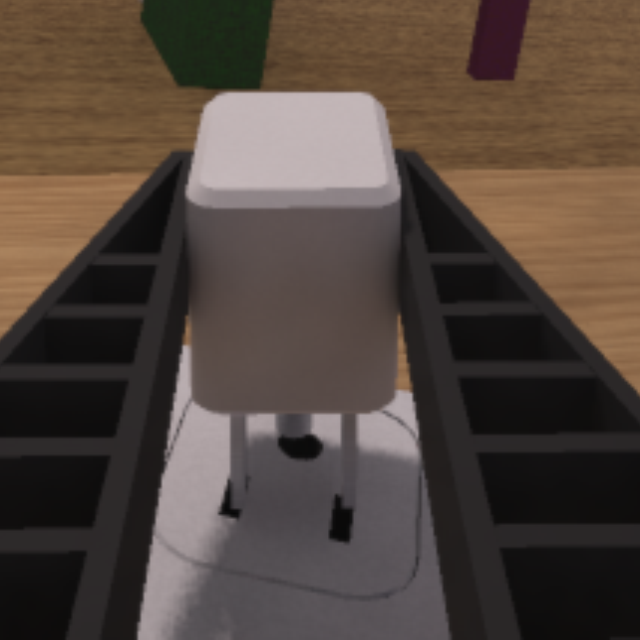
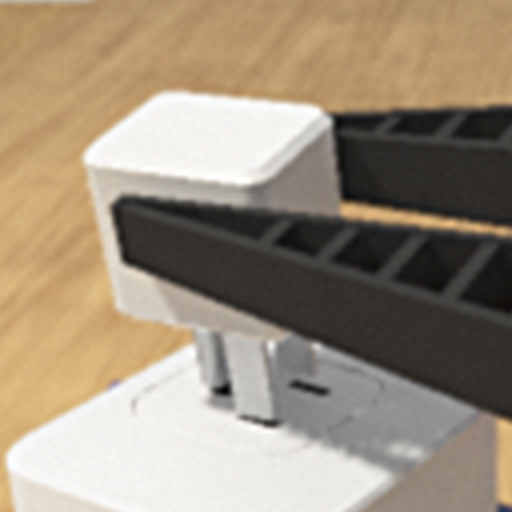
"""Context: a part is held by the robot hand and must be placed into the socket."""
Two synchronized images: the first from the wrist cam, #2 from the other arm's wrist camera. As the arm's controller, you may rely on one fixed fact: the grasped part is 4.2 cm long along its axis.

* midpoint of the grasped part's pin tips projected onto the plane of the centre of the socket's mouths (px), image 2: [249, 395]
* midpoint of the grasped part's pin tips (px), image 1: [293, 460]
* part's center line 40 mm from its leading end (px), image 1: [293, 155]
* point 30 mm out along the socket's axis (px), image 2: [244, 207]
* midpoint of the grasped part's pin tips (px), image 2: [249, 388]
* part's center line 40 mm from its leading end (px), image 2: [209, 145]
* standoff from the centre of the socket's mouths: 1.2 mm

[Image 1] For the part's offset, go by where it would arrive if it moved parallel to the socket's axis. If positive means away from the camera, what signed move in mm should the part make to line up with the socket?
-1.3 mm

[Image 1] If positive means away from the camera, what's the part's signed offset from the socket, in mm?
+1.3 mm
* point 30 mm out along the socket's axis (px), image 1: [332, 252]

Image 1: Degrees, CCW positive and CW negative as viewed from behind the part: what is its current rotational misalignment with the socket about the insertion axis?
8°

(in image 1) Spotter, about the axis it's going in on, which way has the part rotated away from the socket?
Counterclockwise
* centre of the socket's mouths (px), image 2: [257, 396]

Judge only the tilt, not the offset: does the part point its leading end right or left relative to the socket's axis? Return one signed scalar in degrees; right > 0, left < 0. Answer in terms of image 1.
8

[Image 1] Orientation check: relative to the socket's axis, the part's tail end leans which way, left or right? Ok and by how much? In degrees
left, 8°
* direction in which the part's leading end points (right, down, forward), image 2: [0.12, 0.80, 0.59]
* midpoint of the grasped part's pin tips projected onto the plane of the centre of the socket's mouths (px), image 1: [292, 468]
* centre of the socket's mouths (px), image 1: [294, 476]

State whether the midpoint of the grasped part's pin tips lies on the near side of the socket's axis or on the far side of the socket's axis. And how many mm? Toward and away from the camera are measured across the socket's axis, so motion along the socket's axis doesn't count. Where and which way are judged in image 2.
far side, 0.5 mm
